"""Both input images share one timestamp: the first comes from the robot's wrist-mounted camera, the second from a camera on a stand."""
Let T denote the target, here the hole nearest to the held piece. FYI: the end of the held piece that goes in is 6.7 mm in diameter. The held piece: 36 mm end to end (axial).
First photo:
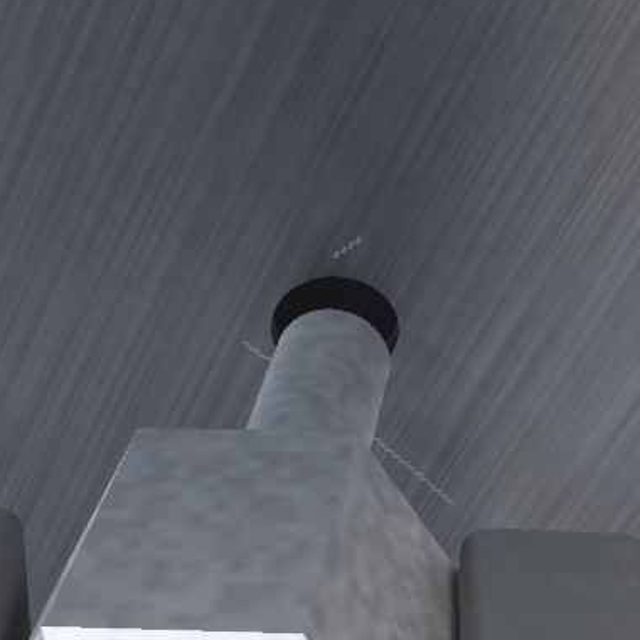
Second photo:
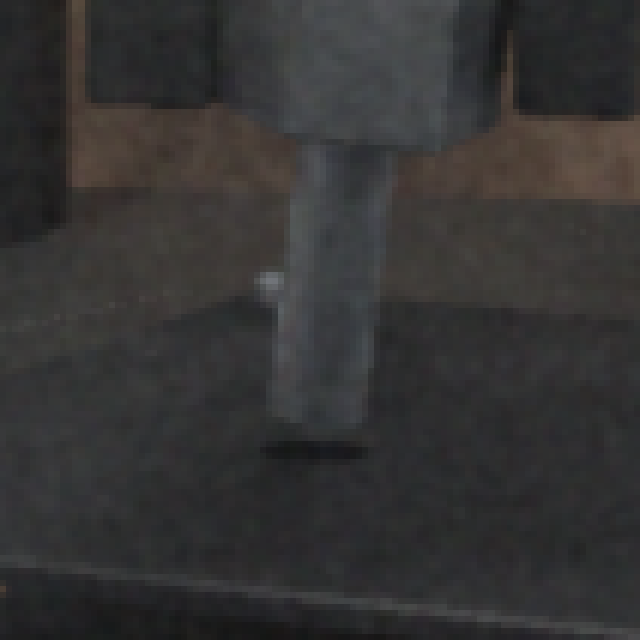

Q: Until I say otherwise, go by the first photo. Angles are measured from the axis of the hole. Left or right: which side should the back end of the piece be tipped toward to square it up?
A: Right
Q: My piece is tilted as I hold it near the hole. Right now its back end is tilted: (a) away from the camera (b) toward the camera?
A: b
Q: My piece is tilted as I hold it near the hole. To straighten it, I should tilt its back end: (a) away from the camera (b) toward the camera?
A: a
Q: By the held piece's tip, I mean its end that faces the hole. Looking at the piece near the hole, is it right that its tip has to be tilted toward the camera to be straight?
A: Yes
